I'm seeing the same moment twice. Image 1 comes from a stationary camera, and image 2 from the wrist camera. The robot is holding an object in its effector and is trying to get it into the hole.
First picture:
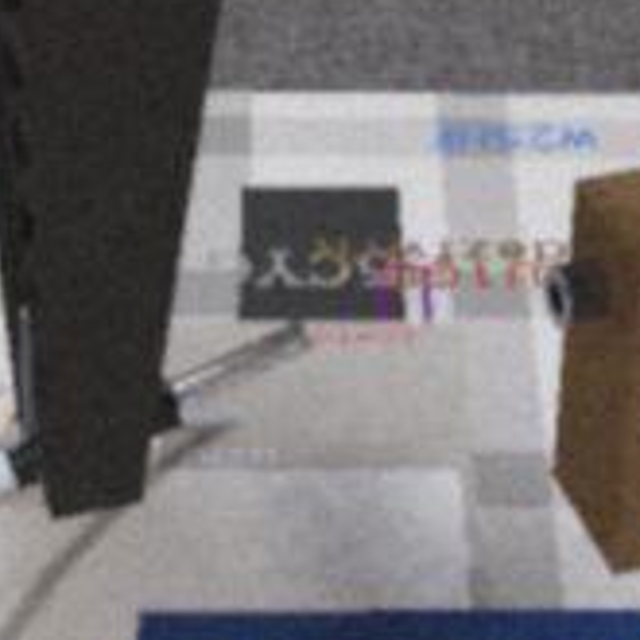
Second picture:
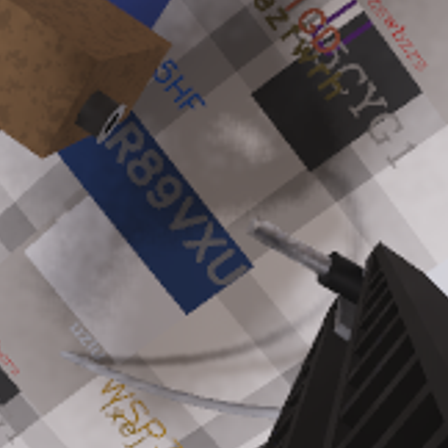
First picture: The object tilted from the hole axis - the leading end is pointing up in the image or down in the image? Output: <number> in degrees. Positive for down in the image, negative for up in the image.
-14

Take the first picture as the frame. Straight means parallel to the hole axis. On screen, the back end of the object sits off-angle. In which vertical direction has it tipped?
Down

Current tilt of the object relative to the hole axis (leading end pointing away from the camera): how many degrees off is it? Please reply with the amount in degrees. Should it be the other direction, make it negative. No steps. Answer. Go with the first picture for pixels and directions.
-13

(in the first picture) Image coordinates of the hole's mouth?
[556, 297]

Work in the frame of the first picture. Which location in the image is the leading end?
[307, 333]

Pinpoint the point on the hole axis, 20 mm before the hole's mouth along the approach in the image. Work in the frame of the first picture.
[408, 327]

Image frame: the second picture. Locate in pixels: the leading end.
[251, 225]

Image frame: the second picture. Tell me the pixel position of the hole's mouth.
[111, 123]

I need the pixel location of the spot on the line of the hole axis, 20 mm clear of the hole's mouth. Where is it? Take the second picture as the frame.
[196, 182]

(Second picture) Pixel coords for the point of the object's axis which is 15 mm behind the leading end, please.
[315, 261]

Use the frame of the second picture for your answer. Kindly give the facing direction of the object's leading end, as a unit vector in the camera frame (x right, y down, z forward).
[-0.77, -0.43, -0.47]

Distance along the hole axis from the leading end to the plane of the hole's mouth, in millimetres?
33 mm

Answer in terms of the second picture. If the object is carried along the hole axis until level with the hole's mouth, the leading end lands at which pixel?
[107, 125]

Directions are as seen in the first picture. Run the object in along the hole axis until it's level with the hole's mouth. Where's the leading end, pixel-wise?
[557, 284]

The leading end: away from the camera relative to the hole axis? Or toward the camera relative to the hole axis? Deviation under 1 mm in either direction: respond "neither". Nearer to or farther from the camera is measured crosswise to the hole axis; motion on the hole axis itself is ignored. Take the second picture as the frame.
toward

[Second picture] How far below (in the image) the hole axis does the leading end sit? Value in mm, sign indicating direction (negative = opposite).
1
